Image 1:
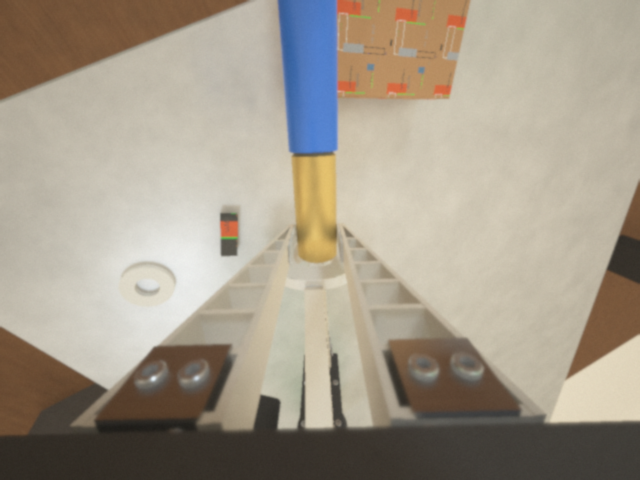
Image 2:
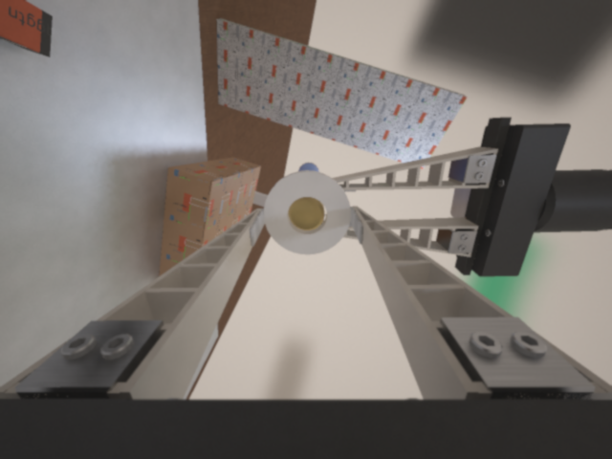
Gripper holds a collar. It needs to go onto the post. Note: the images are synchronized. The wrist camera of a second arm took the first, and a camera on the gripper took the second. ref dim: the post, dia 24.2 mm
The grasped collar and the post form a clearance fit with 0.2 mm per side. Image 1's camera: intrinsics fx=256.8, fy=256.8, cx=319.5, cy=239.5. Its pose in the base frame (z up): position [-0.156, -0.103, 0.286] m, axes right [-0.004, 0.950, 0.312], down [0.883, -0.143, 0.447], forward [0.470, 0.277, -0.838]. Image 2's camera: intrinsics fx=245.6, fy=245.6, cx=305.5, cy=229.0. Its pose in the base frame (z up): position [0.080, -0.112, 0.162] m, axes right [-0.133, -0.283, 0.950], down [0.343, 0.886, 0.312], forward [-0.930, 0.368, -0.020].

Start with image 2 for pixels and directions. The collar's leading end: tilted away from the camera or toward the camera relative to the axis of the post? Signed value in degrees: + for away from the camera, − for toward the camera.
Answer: 0

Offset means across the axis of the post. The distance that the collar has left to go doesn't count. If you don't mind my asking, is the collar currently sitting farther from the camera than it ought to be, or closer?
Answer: closer

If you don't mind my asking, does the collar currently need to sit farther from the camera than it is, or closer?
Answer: farther
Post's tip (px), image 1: [317, 255]
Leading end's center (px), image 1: [314, 258]
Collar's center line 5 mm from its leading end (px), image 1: [315, 265]
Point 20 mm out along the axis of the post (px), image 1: [318, 283]
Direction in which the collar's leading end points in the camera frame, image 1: [-0.04, -0.93, -0.37]
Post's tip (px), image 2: [306, 215]
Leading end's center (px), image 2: [307, 212]
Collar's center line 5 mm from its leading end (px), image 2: [307, 215]
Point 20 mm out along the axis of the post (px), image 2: [305, 226]
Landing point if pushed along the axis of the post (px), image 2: [307, 212]
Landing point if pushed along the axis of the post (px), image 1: [314, 256]
